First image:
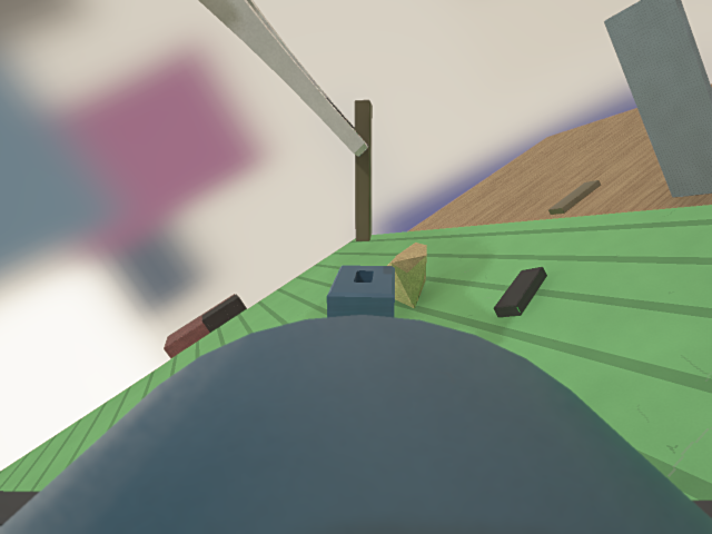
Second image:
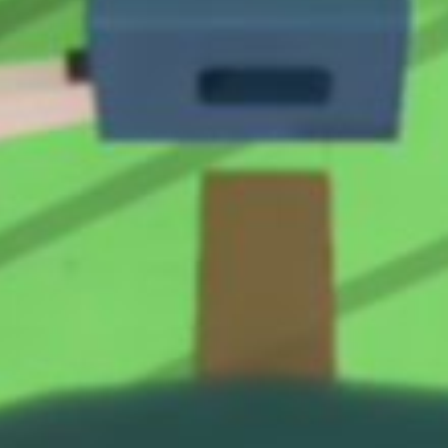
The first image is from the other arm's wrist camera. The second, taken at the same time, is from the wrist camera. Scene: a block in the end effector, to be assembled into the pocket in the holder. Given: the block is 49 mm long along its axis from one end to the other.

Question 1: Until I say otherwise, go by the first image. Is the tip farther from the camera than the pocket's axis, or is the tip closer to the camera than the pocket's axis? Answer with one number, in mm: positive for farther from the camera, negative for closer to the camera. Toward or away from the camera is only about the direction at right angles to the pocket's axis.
0
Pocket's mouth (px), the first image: [364, 276]
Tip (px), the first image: [363, 237]
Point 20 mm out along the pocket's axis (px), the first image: [363, 226]
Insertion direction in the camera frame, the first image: [0.01, 0.97, 0.25]
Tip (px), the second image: [264, 182]
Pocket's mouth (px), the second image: [264, 86]
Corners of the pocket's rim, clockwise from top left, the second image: [196, 68], [333, 68], [331, 105], [197, 105]
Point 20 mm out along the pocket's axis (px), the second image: [264, 211]
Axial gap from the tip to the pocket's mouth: 16 mm
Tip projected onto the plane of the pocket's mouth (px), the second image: [264, 86]
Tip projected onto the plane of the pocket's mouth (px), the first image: [364, 276]
